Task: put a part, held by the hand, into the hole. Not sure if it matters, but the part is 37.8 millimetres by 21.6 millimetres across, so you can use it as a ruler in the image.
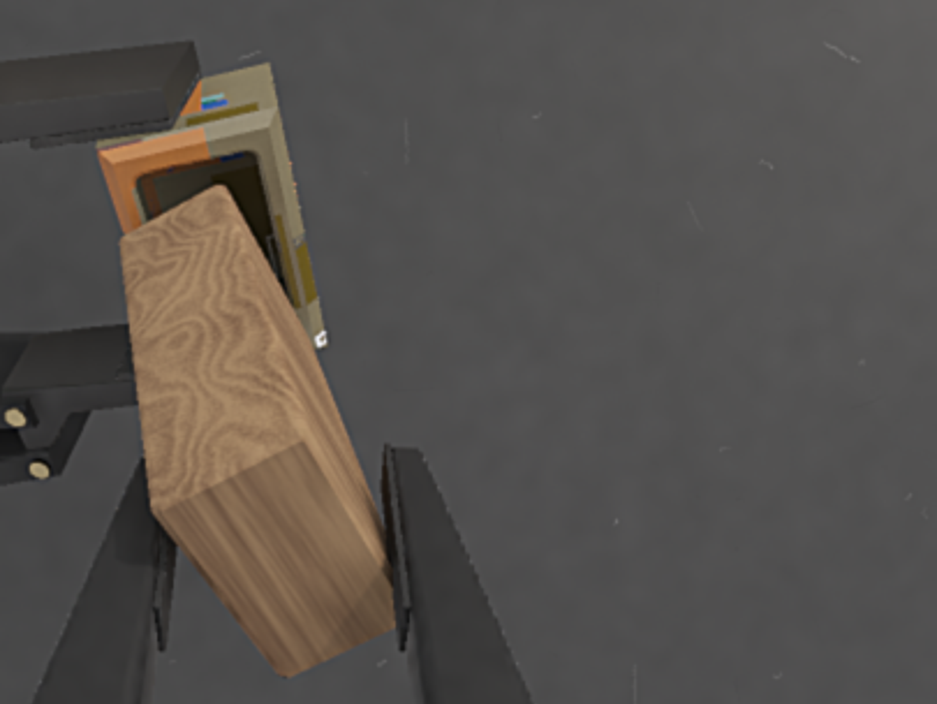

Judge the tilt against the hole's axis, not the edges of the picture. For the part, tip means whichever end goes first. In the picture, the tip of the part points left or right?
left
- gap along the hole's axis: 3.4 mm

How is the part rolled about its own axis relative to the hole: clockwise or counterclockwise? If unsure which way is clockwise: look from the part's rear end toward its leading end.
counterclockwise

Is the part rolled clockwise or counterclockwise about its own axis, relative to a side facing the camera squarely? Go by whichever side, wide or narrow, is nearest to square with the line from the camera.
counterclockwise
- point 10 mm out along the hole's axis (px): (221, 287)
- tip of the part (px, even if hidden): (218, 292)
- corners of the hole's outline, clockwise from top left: (132, 178), (255, 150), (297, 335), (188, 359)
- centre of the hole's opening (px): (219, 261)
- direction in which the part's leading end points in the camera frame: [-0.17, -0.60, 0.78]
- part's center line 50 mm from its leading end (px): (260, 443)

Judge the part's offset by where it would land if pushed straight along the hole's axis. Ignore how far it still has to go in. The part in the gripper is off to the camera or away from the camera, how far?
Away from the camera, 4.6 mm.
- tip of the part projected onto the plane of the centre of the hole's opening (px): (218, 283)

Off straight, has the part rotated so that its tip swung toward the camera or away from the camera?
Away from the camera

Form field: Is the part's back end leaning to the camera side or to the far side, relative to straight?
The back end leans 2° to the camera side.

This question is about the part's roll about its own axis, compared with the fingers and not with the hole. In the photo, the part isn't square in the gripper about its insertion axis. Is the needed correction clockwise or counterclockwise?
Clockwise

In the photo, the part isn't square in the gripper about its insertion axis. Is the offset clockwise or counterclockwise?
Counterclockwise
